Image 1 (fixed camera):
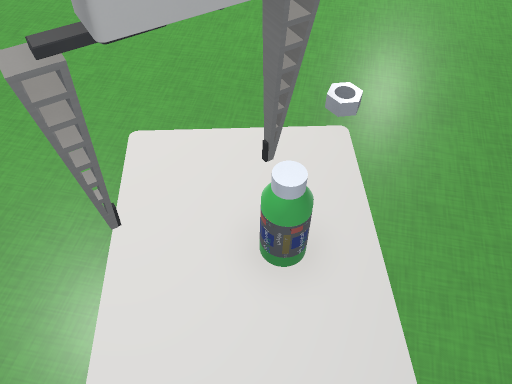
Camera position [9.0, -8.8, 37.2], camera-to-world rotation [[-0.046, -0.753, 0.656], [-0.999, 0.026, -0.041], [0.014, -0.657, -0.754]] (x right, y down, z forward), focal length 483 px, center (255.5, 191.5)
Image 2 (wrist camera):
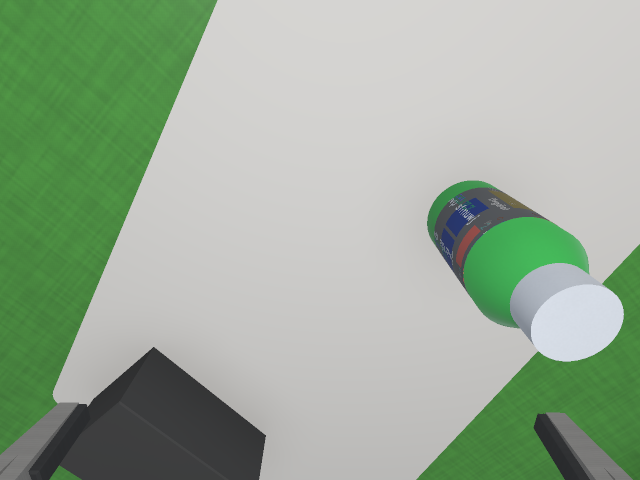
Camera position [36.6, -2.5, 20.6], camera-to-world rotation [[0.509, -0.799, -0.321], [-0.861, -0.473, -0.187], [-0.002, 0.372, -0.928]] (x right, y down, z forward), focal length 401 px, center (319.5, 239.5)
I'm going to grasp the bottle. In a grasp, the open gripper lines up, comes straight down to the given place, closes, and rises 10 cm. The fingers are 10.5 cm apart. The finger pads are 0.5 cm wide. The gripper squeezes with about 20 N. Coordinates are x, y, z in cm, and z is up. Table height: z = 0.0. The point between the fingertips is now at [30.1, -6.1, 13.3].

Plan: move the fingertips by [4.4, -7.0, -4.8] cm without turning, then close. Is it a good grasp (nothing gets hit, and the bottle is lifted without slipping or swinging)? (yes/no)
yes

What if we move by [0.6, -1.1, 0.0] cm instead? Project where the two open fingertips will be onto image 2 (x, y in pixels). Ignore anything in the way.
[143, 412] and [587, 421]

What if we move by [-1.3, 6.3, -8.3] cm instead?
[39, 215] and [296, 221]
